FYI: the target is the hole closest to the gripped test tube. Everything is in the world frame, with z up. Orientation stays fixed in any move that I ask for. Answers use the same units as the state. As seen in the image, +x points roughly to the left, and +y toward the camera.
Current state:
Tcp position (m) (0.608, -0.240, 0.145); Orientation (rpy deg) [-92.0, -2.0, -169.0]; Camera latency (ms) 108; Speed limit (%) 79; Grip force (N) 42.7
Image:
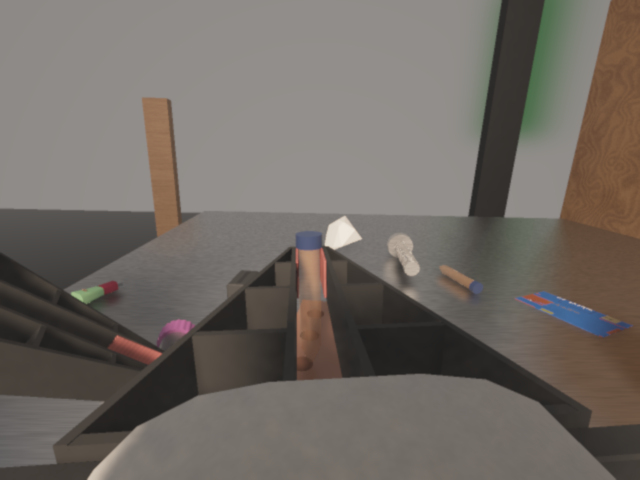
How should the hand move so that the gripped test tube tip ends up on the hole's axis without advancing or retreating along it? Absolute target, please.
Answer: (0.613, -0.239, 0.145)
